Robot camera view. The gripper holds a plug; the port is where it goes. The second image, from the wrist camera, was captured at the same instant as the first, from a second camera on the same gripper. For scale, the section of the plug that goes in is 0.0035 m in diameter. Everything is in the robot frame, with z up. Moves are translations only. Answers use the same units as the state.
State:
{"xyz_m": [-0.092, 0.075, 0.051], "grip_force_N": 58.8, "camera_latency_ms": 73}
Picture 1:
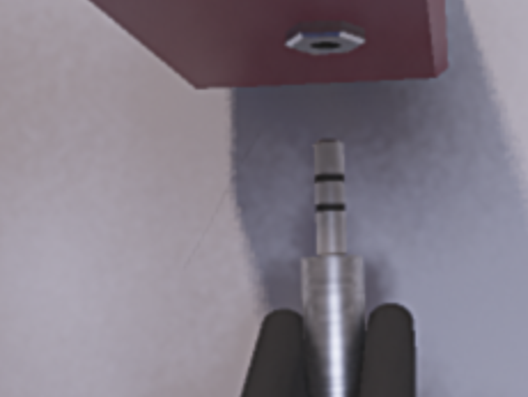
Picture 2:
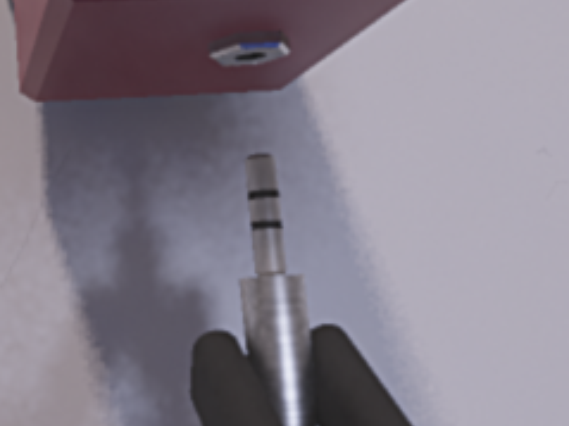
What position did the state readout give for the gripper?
[-0.092, 0.075, 0.051]

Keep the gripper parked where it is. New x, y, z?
[-0.092, 0.075, 0.051]
